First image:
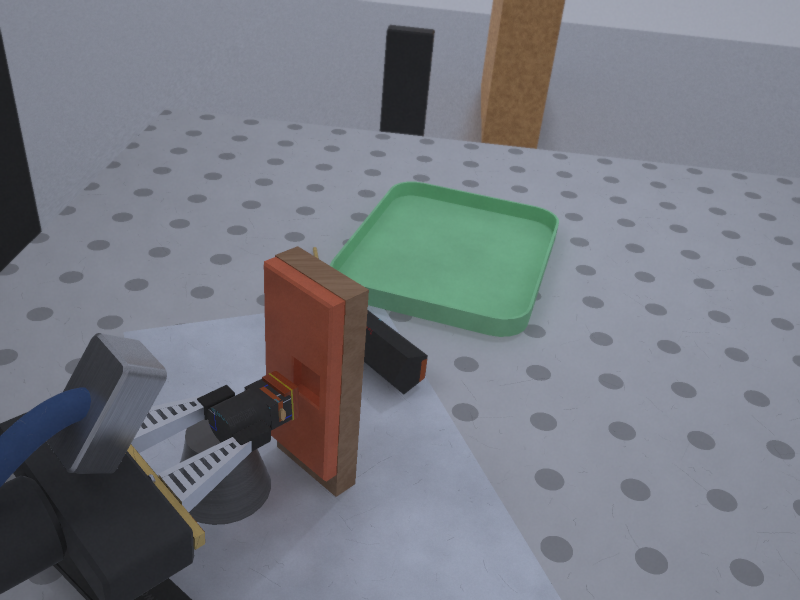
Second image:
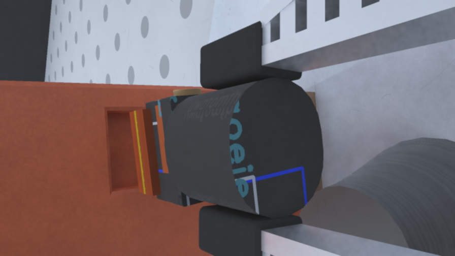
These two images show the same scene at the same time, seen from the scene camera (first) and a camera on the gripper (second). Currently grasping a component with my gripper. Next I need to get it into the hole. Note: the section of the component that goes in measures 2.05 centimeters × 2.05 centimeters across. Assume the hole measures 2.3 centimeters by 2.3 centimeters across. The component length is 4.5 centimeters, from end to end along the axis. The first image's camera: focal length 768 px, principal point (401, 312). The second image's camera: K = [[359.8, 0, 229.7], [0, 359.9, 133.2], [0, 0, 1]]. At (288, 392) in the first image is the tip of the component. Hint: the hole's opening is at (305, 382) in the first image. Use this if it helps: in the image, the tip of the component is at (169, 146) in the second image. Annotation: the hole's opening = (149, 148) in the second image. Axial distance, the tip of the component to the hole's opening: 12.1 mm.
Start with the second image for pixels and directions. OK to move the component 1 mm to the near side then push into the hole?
No. Twist the component 4 degrees clockwise, as seen from its rear end. Then make that move, and push it straight in.
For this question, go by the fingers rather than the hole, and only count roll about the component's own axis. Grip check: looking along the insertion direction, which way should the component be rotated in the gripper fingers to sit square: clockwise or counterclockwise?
Clockwise
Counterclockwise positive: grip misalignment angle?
+8°
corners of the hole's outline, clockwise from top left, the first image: (292, 357), (318, 376), (318, 408), (292, 388)
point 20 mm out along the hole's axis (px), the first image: (277, 397)
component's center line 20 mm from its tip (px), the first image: (258, 408)
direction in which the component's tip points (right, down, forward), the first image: [0.72, -0.35, 0.60]
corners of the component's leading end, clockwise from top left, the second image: (130, 114), (196, 108), (203, 175), (139, 189)
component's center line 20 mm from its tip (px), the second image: (207, 146)
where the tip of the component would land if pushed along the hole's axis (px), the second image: (152, 147)
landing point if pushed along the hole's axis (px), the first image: (305, 383)
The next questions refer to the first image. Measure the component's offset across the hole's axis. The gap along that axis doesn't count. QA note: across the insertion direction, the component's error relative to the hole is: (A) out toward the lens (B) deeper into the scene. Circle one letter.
B
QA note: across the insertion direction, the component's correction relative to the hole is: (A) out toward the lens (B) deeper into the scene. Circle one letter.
A
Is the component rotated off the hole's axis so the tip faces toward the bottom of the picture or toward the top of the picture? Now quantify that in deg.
1 degree down
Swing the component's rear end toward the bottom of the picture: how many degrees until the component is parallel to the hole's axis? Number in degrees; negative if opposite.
1
